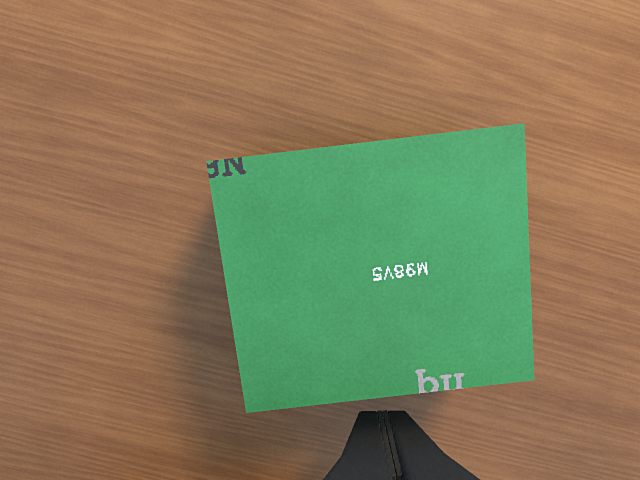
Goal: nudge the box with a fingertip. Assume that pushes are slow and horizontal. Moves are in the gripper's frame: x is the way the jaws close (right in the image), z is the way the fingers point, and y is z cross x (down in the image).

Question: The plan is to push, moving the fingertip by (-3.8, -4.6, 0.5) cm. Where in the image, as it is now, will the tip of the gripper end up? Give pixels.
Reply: (261, 281)

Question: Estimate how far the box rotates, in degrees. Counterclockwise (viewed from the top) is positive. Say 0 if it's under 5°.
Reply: -30
